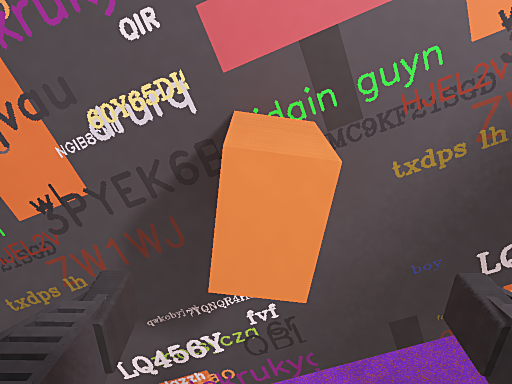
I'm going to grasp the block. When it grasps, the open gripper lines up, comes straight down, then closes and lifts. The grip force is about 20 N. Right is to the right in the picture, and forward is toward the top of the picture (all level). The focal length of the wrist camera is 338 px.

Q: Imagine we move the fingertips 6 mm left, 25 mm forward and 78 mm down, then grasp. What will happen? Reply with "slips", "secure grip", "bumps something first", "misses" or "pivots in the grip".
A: secure grip

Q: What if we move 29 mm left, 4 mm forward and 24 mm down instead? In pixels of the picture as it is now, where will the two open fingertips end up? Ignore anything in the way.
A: (70, 234) and (326, 236)

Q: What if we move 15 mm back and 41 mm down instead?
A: (174, 253) and (387, 255)
